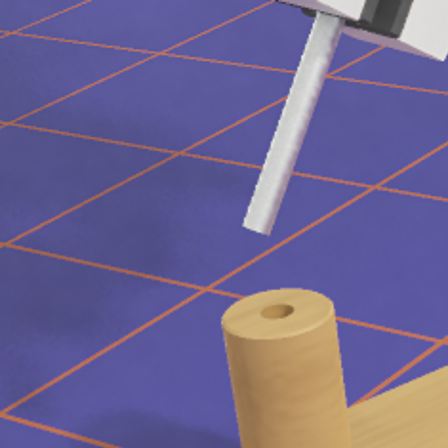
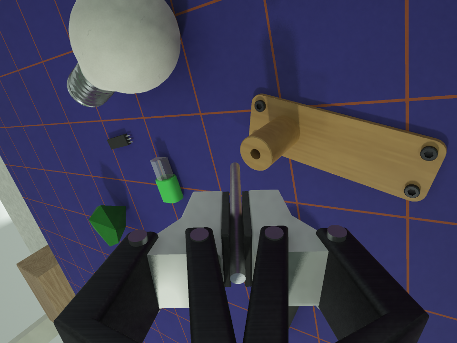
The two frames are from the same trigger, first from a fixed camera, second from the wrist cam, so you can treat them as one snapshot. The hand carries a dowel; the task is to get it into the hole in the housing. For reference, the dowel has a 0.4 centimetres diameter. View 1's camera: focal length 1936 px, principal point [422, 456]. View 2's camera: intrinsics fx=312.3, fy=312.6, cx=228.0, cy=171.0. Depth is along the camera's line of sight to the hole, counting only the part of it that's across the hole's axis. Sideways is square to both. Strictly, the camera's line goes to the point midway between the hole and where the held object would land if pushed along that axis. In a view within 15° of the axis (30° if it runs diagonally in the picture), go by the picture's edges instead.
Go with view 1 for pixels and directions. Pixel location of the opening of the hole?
[277, 311]

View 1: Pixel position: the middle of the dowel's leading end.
[255, 230]

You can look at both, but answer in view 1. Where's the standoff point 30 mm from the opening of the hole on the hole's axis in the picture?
[248, 114]

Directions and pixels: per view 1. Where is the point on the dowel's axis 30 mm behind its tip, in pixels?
[327, 27]

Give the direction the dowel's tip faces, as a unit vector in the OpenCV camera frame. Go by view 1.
[-0.34, 0.93, 0.10]

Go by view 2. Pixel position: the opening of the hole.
[255, 154]

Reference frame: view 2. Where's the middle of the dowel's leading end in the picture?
[234, 166]

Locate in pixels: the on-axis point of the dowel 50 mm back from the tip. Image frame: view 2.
[237, 257]

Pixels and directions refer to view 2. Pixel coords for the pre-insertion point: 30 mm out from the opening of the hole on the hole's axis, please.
[214, 186]

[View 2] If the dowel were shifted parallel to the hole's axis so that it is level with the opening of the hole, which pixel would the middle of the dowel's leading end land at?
[251, 153]

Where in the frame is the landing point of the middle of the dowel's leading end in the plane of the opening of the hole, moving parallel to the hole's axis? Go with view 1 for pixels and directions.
[268, 316]

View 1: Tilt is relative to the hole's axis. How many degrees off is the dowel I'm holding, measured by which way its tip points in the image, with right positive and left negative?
-28°

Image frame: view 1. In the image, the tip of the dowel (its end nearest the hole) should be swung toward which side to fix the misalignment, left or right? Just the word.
right

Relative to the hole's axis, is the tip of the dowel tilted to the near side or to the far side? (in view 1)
near side

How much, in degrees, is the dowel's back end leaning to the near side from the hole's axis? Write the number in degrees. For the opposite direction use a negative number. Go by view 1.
-21

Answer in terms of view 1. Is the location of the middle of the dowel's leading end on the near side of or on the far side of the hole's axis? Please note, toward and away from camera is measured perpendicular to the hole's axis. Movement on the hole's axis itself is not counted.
near side

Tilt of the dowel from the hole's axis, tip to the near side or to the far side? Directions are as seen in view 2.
far side
